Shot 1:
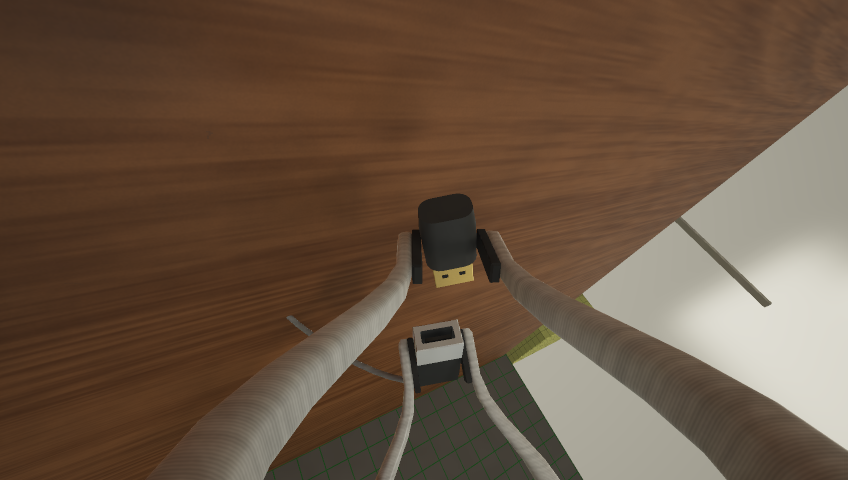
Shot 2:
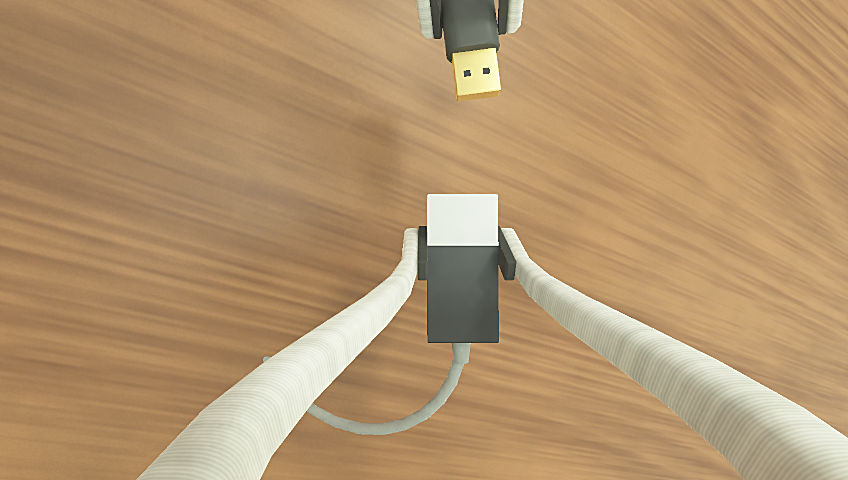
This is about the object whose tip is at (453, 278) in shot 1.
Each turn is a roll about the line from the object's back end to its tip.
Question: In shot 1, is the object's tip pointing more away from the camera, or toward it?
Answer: away
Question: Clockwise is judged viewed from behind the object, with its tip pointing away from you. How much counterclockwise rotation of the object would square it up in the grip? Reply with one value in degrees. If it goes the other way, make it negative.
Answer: -7
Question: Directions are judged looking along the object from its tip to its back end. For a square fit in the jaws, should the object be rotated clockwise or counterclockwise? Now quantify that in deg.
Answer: 7 deg counterclockwise
